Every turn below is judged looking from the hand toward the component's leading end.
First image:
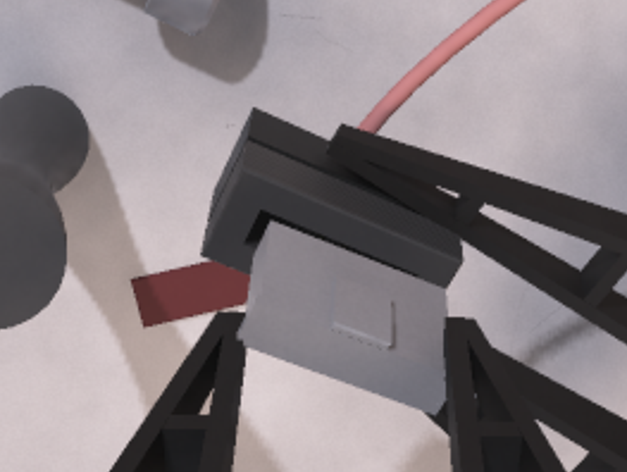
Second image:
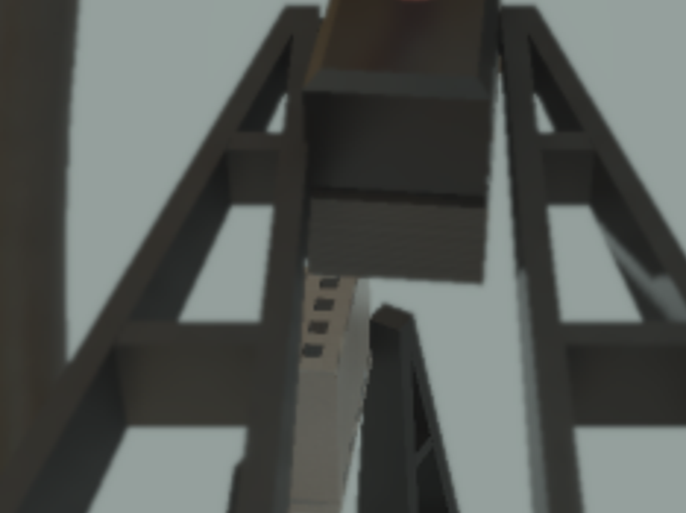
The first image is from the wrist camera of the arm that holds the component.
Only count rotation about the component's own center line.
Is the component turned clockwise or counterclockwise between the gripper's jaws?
Clockwise
